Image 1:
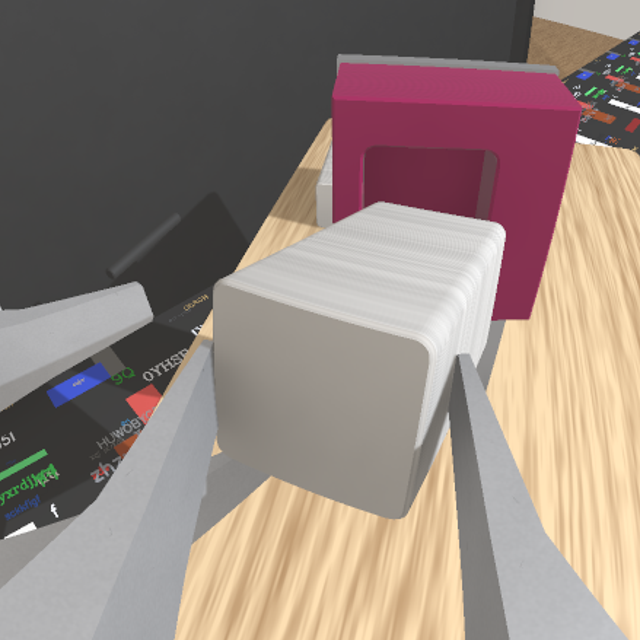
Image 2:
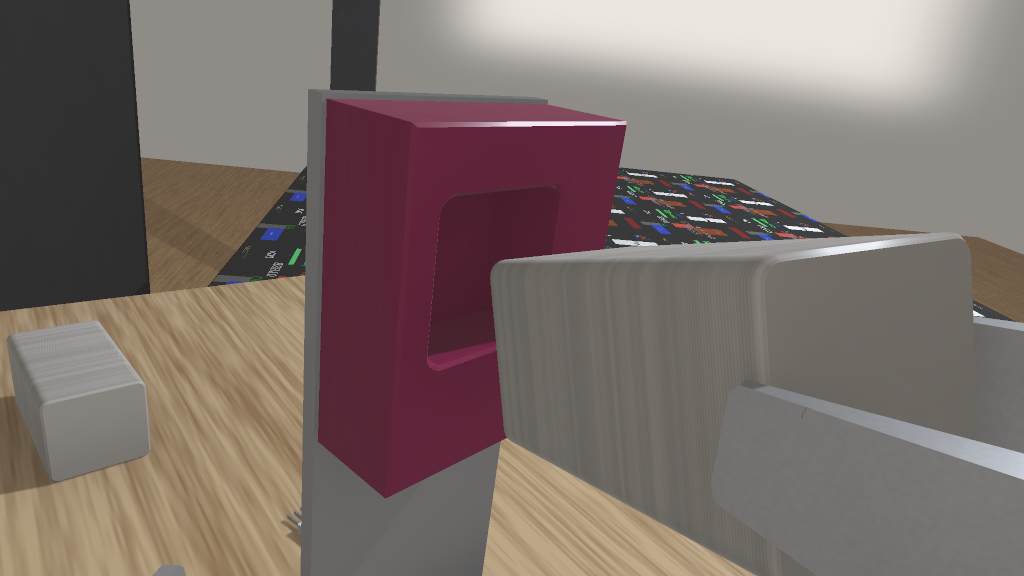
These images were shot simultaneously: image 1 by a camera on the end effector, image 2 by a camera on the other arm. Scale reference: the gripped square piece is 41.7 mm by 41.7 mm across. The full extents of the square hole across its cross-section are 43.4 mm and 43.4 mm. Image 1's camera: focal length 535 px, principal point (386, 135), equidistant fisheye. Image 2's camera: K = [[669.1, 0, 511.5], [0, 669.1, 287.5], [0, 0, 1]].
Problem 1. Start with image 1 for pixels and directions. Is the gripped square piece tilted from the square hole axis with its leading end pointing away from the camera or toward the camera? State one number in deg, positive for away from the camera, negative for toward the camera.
25

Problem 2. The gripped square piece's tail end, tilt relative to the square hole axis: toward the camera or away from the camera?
Toward

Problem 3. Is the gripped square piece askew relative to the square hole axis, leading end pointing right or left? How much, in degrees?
17° right

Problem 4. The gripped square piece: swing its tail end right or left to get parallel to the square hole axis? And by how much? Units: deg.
17° right

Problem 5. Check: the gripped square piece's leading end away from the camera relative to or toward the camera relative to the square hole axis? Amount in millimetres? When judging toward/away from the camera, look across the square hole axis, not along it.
8 mm away
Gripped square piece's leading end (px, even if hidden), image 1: (429, 277)
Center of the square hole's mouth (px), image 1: (426, 207)
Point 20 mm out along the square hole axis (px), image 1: (430, 243)
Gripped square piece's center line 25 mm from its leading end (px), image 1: (403, 306)
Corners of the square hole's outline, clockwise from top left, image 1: (363, 147), (499, 152), (481, 257), (360, 254)
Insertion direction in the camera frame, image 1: [0.00, -0.45, 0.90]
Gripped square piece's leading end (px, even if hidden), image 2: (575, 340)
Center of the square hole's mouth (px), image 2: (499, 274)
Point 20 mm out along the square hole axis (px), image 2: (559, 300)
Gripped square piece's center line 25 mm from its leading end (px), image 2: (639, 353)
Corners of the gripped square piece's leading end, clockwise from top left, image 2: (491, 265), (638, 249), (649, 407), (507, 440)
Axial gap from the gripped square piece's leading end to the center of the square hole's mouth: 26 mm
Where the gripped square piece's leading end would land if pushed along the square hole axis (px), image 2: (495, 302)
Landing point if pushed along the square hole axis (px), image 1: (424, 226)

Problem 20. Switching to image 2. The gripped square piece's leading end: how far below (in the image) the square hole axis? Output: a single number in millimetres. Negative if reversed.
7

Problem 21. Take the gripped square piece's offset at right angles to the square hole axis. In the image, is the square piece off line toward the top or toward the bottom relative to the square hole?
Toward the bottom
